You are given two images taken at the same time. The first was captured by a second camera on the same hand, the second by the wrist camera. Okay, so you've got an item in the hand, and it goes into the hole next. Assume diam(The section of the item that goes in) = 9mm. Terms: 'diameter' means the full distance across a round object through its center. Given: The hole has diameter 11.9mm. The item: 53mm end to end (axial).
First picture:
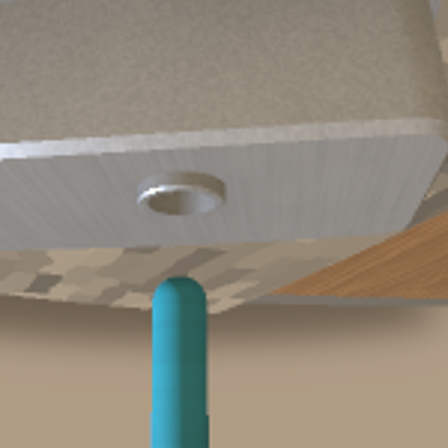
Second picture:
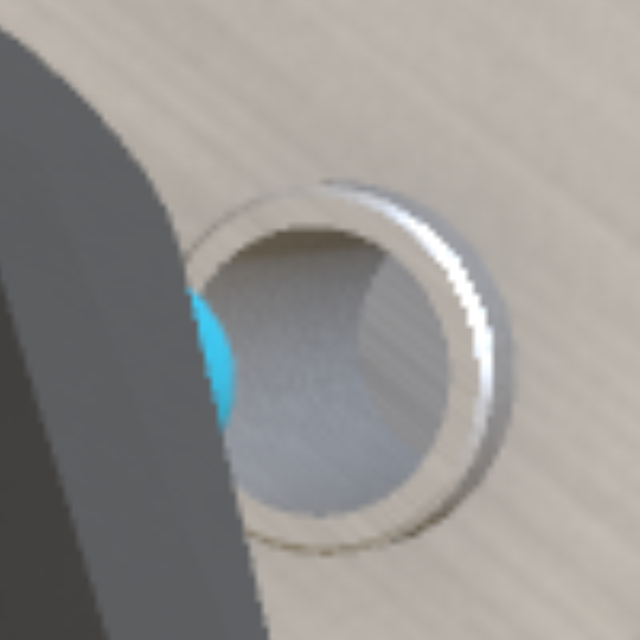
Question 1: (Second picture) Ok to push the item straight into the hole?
Yes. It's lined up and straight, so guide it straight in.
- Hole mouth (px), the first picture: (181, 204)
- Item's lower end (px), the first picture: (179, 276)
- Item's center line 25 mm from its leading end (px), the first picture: (179, 427)
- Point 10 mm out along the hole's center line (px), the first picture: (181, 260)
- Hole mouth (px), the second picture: (312, 372)
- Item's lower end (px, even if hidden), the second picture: (166, 375)
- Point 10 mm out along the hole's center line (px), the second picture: (205, 390)
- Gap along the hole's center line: 12.6 mm
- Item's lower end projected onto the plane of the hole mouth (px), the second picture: (304, 352)
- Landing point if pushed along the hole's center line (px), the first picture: (179, 205)
